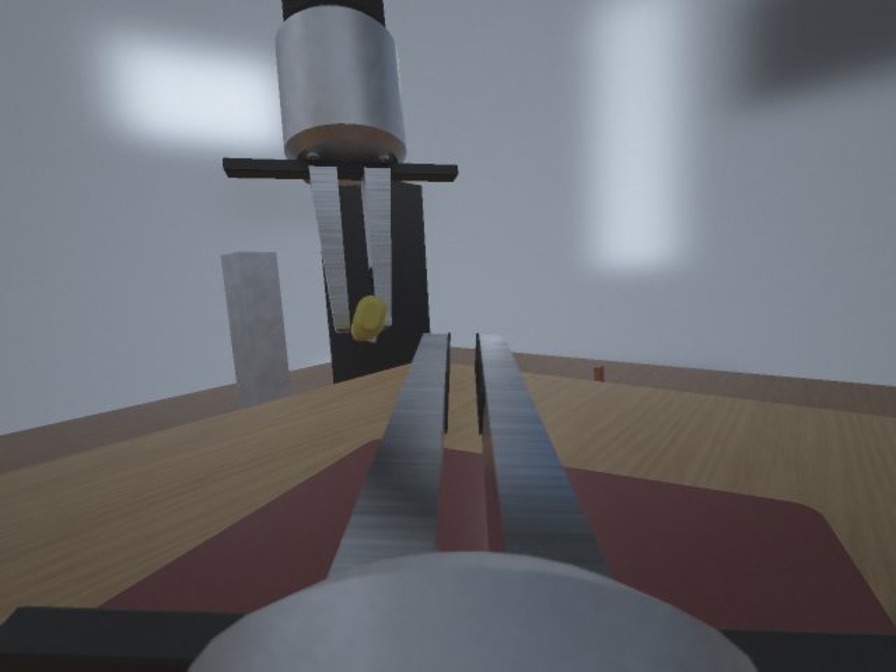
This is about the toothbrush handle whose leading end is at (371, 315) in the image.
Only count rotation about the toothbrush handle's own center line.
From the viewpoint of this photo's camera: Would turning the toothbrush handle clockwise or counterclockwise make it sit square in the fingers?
Counterclockwise
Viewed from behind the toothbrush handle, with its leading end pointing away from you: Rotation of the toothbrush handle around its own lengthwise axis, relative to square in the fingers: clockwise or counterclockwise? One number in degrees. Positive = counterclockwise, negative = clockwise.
19
